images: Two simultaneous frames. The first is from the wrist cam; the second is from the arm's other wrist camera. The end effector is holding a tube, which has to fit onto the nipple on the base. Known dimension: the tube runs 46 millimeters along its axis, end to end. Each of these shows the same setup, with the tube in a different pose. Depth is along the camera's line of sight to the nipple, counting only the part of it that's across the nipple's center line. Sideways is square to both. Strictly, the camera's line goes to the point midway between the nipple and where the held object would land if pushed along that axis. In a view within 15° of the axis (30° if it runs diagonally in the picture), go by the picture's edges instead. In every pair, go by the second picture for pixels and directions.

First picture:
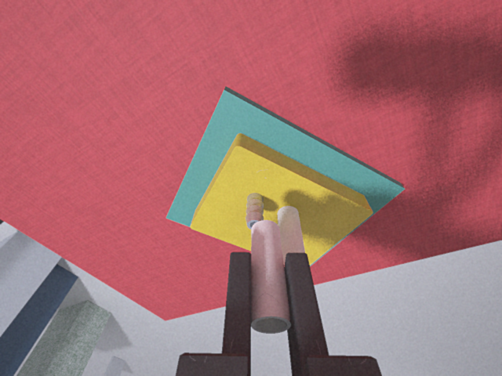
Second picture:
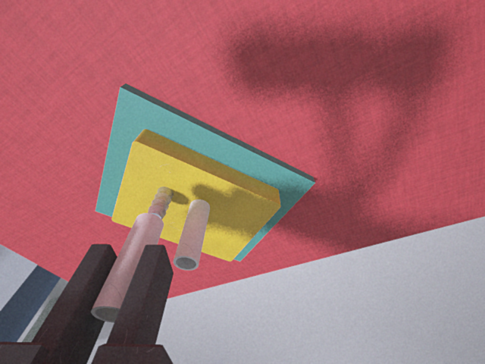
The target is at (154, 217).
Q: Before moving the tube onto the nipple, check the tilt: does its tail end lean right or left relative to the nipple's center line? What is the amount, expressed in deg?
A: 1° right
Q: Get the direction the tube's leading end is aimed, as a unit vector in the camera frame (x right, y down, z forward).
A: [0.02, -0.61, 0.79]

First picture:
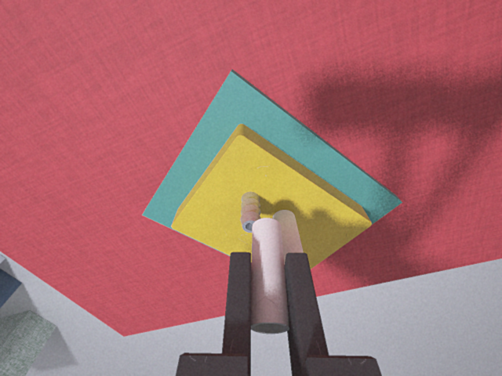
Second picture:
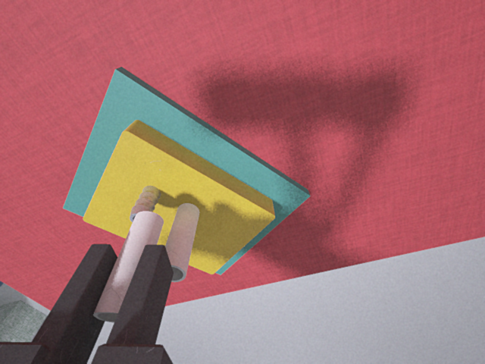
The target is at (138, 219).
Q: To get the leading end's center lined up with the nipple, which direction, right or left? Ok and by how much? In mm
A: 5 mm left
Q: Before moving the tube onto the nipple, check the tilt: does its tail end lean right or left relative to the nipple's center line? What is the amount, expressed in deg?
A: 4° right
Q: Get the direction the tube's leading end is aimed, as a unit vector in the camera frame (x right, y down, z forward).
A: [0.03, -0.70, 0.71]

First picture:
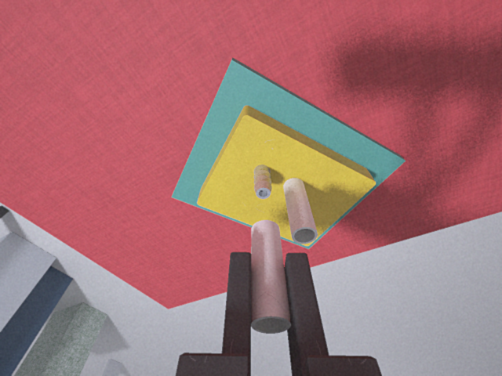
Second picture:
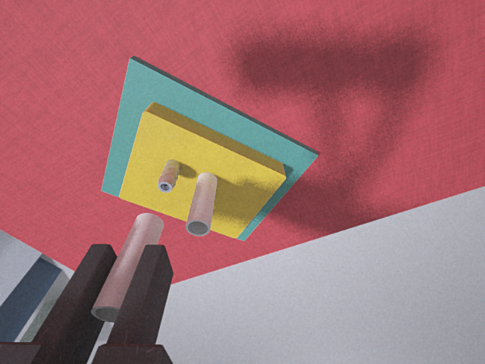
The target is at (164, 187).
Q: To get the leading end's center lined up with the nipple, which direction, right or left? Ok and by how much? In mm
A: 0 mm
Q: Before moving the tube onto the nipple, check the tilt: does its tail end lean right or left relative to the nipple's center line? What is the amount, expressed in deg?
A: 0°
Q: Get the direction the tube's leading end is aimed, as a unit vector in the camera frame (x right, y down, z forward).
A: [0.02, -0.61, 0.79]

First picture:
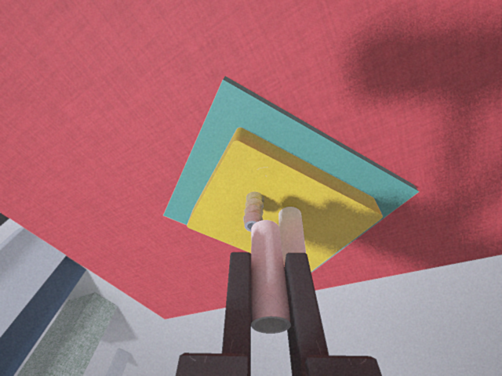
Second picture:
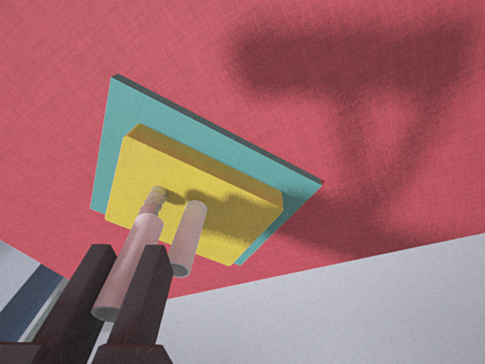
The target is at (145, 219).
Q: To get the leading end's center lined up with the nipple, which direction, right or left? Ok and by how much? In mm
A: 3 mm left
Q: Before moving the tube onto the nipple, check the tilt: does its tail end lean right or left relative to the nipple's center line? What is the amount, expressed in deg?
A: 3° right
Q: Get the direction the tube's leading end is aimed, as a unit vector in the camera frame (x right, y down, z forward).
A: [0.02, -0.61, 0.79]

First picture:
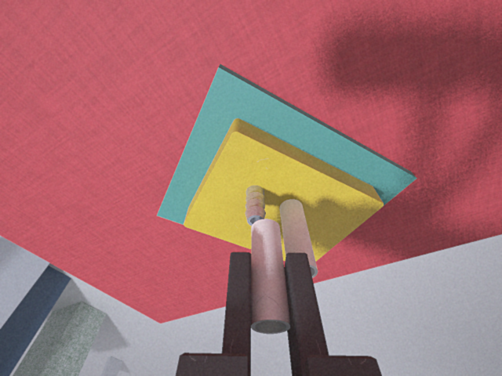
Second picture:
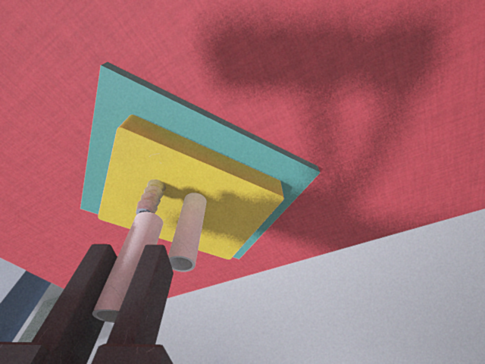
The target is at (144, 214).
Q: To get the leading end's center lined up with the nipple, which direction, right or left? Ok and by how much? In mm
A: 4 mm left
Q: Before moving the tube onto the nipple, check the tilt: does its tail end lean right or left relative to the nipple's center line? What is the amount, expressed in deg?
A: 1° right
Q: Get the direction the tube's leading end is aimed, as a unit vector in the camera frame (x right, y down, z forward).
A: [0.02, -0.66, 0.75]
